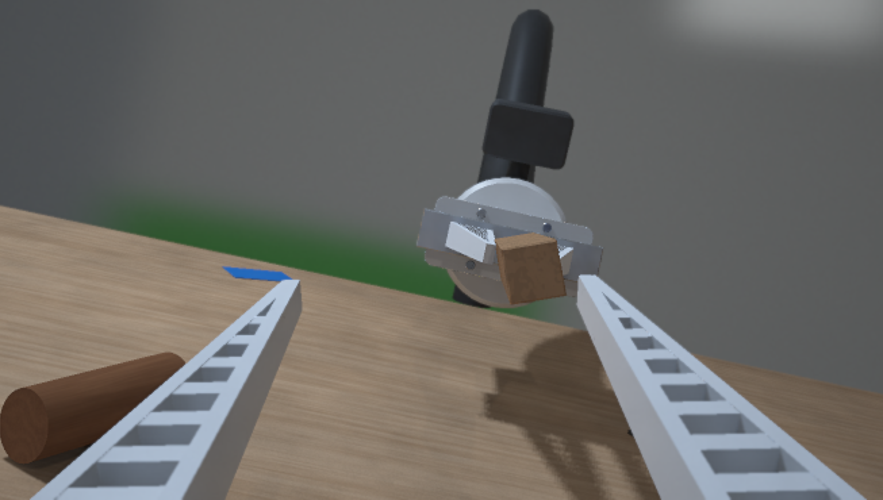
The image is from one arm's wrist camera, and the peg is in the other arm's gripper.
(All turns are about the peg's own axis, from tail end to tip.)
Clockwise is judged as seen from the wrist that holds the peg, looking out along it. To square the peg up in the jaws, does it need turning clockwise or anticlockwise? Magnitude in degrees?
anticlockwise, 22 degrees
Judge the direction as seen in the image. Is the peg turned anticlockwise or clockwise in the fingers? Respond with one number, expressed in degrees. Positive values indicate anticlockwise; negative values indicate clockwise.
22
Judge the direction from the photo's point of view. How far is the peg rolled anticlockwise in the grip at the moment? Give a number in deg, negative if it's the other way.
22
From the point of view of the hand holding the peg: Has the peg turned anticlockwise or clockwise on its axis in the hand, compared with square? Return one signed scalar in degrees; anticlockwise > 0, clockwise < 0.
-22
